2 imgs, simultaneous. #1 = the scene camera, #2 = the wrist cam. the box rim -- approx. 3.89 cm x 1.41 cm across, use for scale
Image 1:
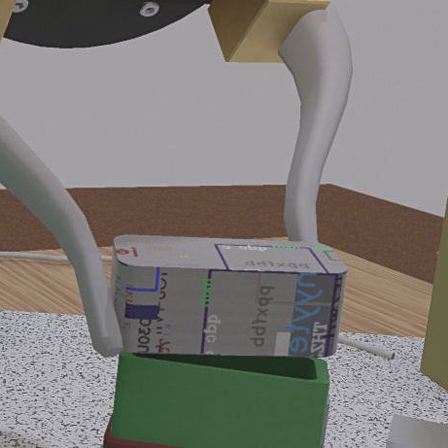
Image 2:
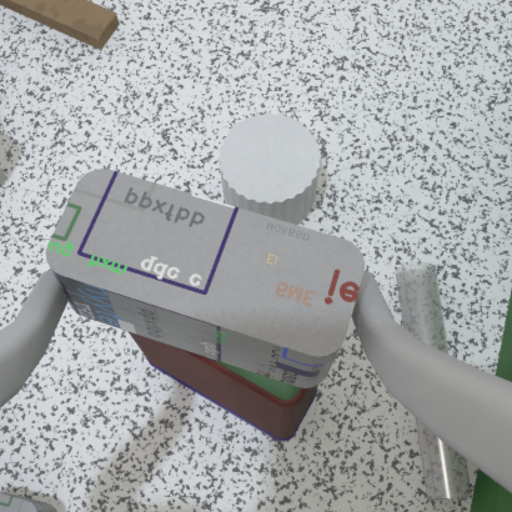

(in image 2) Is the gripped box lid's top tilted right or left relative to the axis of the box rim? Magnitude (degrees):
4° right

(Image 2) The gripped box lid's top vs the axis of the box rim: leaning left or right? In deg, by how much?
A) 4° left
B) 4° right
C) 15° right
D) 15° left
B

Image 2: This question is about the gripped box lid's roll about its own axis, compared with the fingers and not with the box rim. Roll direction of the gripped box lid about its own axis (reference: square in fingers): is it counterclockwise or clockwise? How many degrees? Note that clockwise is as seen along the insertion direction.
19° clockwise

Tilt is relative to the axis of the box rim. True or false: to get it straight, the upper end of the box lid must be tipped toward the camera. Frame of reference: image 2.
True

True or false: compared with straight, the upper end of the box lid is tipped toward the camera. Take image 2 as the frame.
False

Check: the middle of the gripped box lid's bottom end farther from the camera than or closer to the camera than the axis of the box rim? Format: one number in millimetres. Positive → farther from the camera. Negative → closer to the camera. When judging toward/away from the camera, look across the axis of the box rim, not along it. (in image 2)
-2.6

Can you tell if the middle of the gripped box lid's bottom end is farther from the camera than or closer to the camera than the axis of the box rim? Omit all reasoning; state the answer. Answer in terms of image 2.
closer

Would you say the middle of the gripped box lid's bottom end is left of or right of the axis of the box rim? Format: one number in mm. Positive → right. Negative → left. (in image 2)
-0.8

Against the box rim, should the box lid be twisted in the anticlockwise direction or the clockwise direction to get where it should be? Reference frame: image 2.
clockwise

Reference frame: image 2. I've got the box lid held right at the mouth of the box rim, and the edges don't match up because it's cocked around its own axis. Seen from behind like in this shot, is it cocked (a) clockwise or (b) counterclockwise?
b
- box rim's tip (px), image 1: (224, 357)
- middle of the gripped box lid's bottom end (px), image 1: (220, 336)
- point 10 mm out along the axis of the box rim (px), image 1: (231, 306)
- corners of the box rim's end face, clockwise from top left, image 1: (127, 332), (326, 358), (331, 384), (117, 355)
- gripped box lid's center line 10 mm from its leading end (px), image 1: (225, 286)
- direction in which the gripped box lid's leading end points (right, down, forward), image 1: [-0.08, 0.96, 0.26]
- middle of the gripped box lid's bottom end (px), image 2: (207, 300)
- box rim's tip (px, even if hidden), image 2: (209, 290)
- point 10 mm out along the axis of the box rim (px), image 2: (204, 269)
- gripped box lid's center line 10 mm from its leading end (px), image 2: (205, 276)
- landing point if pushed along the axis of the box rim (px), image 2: (208, 306)
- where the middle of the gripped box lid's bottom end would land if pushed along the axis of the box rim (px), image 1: (218, 352)

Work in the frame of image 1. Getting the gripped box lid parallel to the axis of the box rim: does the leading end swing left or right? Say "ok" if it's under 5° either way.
ok

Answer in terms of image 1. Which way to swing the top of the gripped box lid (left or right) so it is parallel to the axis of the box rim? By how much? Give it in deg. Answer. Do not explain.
1° right

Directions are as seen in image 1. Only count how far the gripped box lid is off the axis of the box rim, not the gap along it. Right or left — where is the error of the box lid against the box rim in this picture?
Left

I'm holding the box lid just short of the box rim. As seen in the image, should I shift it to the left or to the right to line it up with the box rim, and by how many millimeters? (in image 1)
To the right, 1.3 mm
